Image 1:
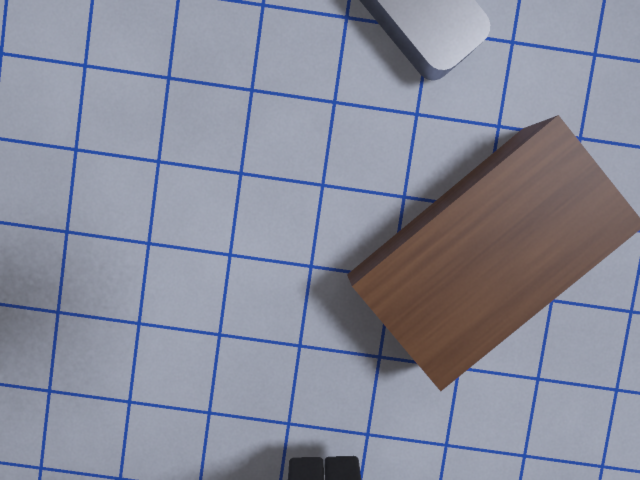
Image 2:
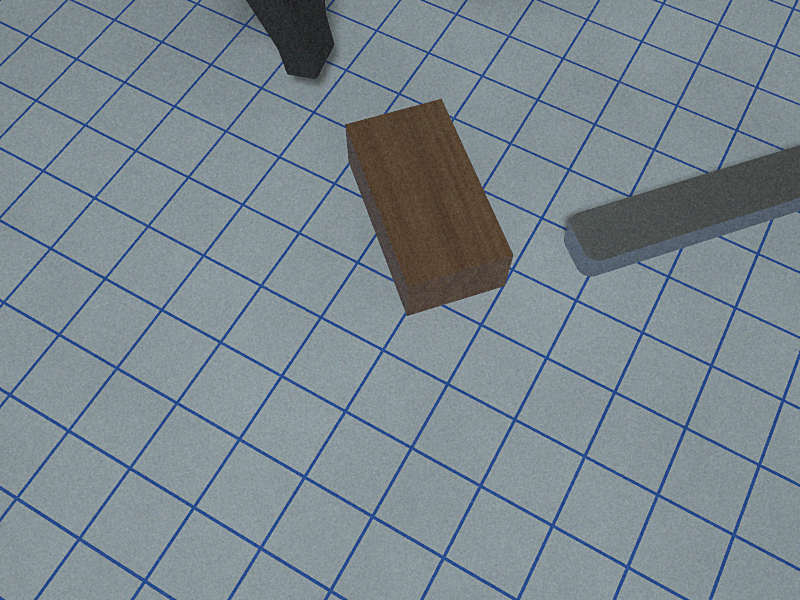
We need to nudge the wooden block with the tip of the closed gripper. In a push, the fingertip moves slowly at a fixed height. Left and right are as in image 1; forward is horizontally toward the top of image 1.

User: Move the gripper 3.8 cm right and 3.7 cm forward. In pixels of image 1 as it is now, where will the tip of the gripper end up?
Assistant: (475, 331)

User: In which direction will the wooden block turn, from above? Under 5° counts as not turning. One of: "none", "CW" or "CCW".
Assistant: CCW

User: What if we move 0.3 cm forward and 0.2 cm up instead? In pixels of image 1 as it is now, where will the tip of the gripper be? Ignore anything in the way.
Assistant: (324, 468)

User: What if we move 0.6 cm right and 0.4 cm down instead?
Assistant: (345, 468)

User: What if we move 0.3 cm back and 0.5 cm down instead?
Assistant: (324, 475)
